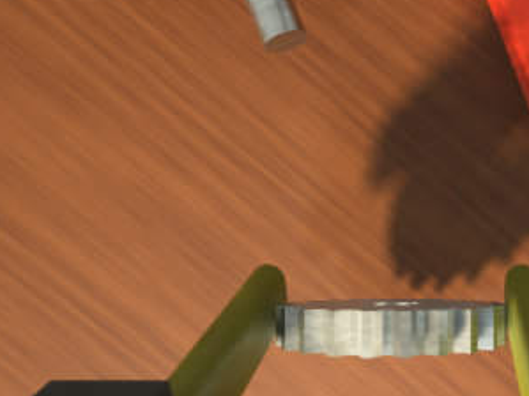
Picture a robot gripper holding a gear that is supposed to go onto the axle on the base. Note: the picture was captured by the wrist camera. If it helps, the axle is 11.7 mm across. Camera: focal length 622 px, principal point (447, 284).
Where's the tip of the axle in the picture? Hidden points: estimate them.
(286, 41)
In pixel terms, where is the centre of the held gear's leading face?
(393, 303)
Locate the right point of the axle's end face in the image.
(307, 34)
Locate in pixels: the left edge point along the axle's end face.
(264, 49)
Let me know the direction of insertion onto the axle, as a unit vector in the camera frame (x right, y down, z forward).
[-0.37, -0.93, -0.03]
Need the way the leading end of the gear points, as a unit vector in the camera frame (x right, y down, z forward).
[0.00, -1.00, -0.02]
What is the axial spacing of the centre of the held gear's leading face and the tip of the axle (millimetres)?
73 mm
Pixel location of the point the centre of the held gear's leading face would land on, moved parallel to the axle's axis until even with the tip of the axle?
(286, 39)
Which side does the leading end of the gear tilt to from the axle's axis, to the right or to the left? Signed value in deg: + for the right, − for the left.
22
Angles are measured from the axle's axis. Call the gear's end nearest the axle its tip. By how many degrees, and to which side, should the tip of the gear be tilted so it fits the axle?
22° to the left
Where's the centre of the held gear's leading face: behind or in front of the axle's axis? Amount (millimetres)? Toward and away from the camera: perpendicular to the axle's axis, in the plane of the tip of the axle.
In front, 1 mm
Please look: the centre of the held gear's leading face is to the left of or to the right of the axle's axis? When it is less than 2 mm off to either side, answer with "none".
none
